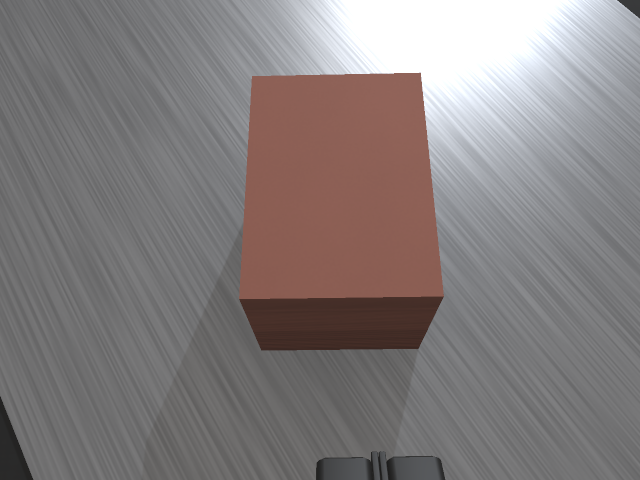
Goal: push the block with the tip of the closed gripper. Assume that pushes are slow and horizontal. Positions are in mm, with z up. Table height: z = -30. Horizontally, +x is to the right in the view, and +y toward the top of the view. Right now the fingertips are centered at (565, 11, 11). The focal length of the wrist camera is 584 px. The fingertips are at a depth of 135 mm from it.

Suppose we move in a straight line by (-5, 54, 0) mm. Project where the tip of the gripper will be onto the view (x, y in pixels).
(349, 262)

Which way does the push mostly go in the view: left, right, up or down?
up

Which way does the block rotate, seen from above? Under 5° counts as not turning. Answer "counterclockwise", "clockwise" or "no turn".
no turn
